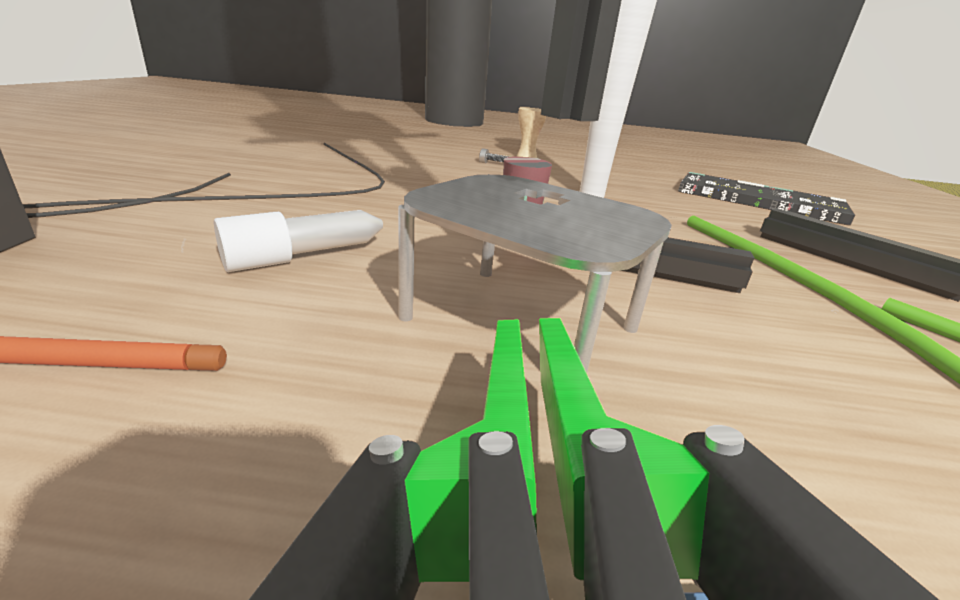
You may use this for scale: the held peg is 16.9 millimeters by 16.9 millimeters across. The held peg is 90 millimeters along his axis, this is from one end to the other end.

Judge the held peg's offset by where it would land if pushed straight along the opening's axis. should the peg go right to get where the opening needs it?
no
